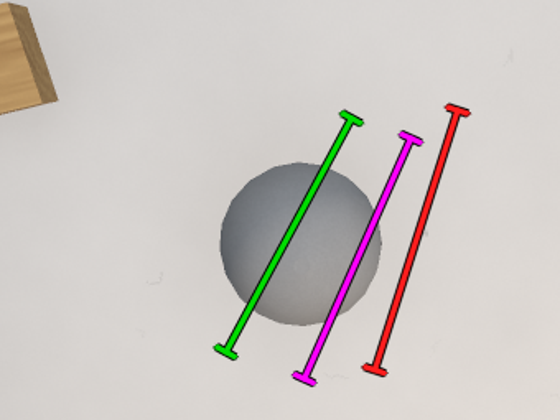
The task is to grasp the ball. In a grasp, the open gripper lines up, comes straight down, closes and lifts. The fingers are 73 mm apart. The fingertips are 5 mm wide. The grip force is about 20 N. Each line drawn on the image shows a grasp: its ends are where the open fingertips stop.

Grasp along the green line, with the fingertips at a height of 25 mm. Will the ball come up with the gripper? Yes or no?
Yes
